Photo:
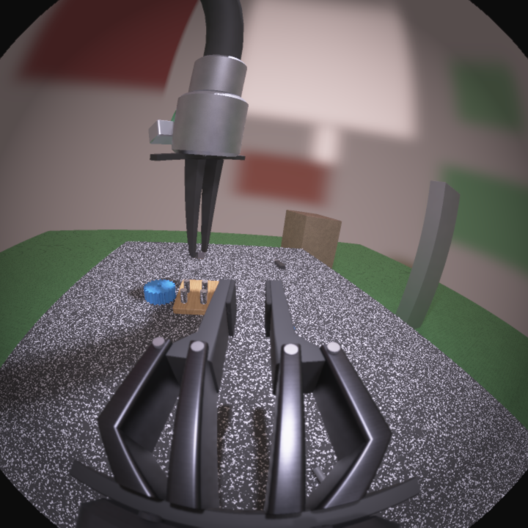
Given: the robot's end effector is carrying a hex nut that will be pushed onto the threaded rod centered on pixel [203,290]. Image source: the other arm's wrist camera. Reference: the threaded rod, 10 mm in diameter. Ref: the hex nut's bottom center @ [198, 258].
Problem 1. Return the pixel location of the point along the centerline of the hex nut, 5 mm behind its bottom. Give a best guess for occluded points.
[198, 254]

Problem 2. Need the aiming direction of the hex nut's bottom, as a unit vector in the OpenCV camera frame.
[-0.06, 1.00, 0.07]

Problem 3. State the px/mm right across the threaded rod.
0.7

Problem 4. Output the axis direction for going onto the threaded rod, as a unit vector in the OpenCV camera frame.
[-0.13, 0.94, 0.32]

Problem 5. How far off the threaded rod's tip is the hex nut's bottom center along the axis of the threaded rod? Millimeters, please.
42.8 mm

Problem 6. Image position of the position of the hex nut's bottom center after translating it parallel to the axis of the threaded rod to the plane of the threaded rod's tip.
[198, 287]

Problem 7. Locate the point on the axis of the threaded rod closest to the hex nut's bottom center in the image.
[204, 260]

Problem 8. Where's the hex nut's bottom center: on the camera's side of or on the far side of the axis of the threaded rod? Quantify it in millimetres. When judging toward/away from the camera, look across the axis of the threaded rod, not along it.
Unclear from this view: somewhere between 1.0 mm to the far side and 14.0 mm to the far side. I'd look again from closer, or from another side.

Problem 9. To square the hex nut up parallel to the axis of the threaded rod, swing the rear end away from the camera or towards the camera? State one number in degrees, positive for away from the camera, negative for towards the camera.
-16

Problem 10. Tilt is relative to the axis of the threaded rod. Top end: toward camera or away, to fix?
toward

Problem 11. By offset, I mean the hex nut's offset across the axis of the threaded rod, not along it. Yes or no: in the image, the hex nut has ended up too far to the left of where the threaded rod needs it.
Yes
